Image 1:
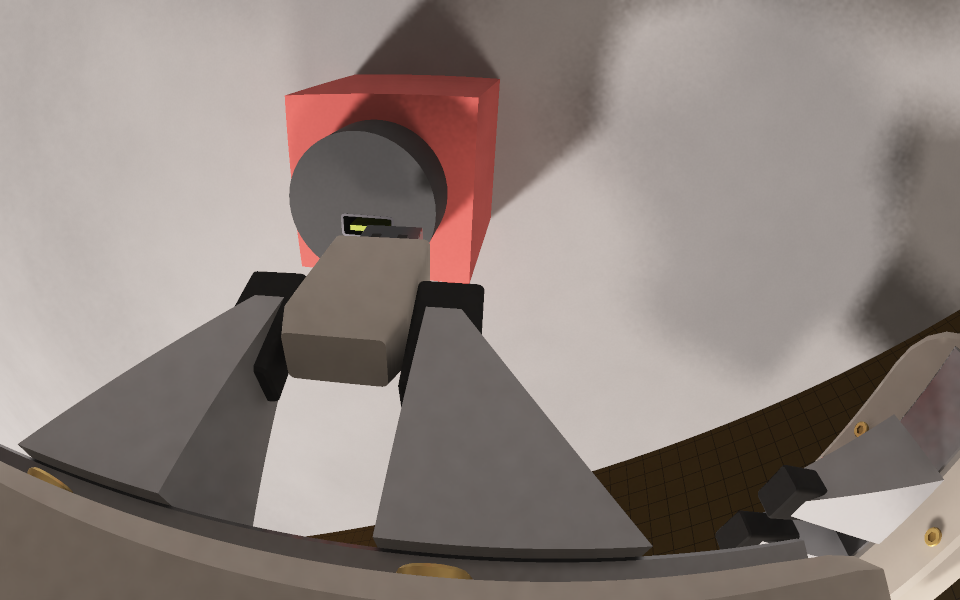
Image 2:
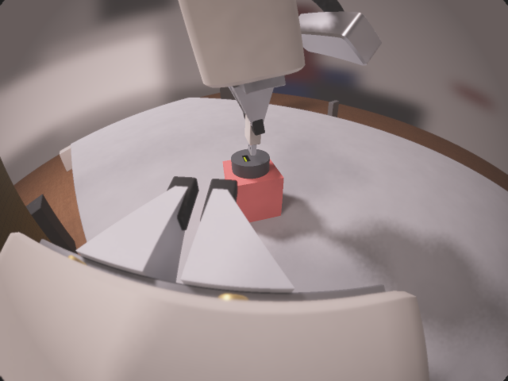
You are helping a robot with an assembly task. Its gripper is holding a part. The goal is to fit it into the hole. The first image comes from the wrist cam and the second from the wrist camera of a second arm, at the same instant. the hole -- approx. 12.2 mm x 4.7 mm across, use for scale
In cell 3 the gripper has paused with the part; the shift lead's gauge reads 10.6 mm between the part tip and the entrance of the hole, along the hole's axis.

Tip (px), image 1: (395, 235)
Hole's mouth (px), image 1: (367, 226)
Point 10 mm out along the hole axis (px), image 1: (352, 244)
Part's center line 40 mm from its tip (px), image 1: (341, 344)
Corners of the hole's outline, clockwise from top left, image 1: (343, 215), (391, 219), (392, 237), (344, 233)
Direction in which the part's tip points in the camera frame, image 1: [0.03, -0.51, 0.86]
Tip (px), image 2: (251, 152)
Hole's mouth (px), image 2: (246, 158)
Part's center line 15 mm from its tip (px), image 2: (252, 136)
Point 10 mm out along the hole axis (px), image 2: (245, 148)
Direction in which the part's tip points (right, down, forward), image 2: [-0.04, 0.74, 0.67]
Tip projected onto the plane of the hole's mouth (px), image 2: (252, 162)
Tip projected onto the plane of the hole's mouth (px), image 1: (408, 217)

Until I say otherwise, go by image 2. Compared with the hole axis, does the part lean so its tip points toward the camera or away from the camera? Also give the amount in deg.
Away, 5°

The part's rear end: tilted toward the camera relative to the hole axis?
Yes

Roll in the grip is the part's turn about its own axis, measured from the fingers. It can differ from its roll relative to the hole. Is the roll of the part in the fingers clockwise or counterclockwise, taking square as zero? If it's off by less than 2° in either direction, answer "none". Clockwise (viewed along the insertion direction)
none

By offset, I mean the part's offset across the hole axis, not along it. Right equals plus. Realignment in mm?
-5.5 mm

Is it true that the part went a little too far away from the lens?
No

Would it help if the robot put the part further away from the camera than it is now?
Yes

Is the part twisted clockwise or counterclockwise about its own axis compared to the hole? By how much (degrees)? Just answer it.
0°
